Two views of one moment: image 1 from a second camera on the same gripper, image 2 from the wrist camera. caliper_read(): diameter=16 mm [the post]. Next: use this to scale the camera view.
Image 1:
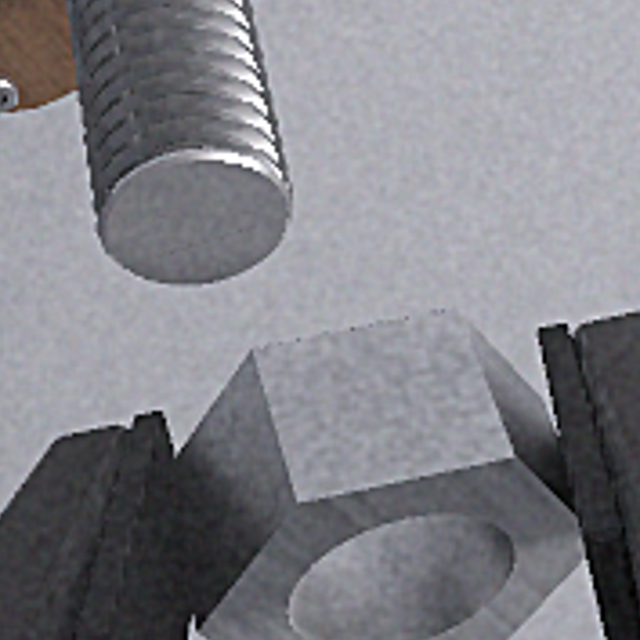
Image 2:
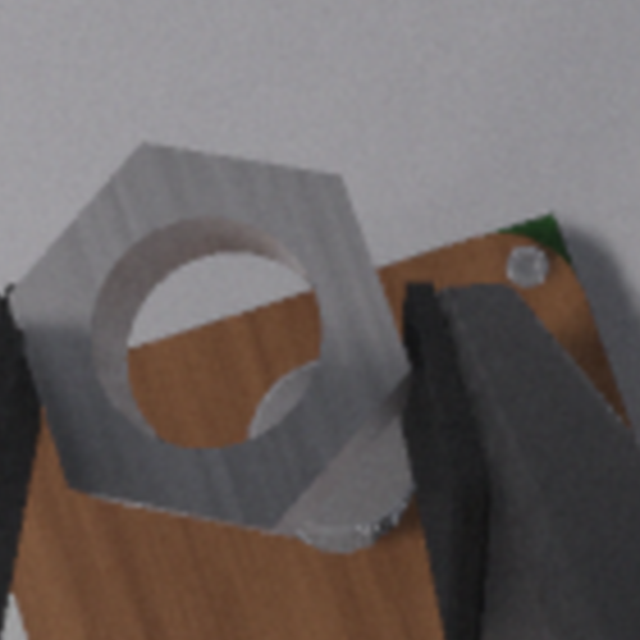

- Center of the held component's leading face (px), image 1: [353, 435]
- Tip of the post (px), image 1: [198, 225]
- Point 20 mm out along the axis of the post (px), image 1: [234, 428]
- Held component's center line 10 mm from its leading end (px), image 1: [389, 544]
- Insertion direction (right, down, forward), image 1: [-0.19, -0.77, 0.61]
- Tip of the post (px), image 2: [336, 444]
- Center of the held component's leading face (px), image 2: [231, 357]
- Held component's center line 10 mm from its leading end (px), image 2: [212, 339]
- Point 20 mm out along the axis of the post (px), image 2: [335, 421]
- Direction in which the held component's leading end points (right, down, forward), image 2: [0.14, 0.19, 0.97]
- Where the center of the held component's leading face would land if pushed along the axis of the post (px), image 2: [245, 388]
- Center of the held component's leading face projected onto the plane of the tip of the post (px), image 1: [309, 238]

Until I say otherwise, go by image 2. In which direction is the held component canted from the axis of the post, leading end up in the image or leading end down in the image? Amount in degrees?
0°

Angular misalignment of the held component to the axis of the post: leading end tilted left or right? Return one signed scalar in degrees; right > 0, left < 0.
+4

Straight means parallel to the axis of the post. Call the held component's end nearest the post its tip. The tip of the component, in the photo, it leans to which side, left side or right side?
right

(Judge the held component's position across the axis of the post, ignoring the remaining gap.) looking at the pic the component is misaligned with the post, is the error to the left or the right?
to the left

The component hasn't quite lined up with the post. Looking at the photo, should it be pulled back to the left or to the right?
It should be pulled back to the right.

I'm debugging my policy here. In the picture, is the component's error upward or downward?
Upward

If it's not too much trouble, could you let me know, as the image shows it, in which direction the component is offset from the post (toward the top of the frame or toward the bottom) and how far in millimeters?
Toward the top of the frame, 5.0 mm

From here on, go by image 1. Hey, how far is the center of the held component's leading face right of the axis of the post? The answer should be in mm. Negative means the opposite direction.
+8.5

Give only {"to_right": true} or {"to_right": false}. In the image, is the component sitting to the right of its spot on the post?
{"to_right": true}
